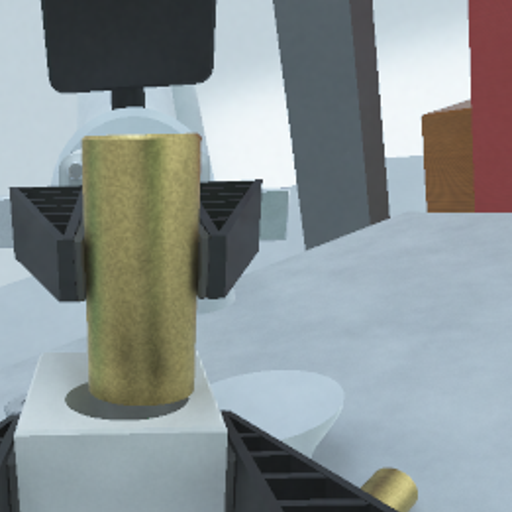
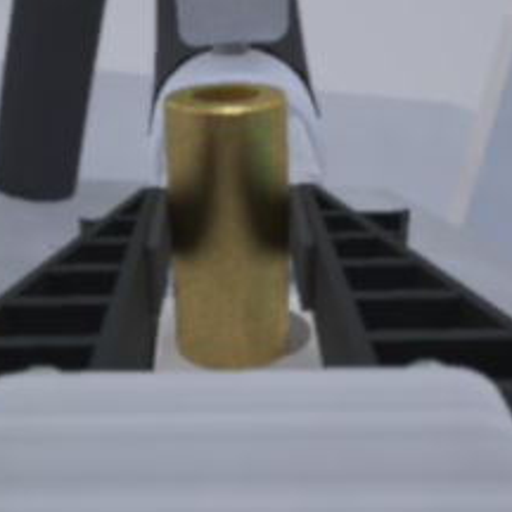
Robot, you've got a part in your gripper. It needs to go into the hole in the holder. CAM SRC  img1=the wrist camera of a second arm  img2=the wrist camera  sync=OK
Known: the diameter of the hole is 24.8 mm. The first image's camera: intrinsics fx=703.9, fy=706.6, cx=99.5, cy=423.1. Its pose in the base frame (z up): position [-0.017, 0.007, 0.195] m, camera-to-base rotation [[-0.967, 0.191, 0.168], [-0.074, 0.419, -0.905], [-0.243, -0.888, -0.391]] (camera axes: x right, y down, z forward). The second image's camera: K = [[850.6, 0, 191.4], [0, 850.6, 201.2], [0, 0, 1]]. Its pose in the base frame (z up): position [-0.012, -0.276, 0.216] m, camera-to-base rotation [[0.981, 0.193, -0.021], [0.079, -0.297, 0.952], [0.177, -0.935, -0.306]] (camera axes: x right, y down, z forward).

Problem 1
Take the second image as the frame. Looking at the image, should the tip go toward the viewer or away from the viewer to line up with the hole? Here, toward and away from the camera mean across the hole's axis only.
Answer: Away
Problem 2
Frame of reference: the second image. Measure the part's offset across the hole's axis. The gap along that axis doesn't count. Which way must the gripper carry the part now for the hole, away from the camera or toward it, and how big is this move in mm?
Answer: Away from the camera, 5 mm.
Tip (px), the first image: (141, 387)
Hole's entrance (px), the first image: (126, 396)
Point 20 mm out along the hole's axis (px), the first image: (125, 297)
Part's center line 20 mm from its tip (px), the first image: (141, 290)
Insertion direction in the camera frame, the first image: [0.03, 0.92, 0.39]
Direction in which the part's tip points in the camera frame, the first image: [0.02, 0.93, 0.38]
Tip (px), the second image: (232, 341)
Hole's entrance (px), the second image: (248, 330)
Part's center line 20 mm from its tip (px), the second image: (229, 245)
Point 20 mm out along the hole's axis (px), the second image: (246, 236)
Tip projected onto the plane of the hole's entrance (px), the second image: (232, 342)
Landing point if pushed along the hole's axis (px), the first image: (141, 388)
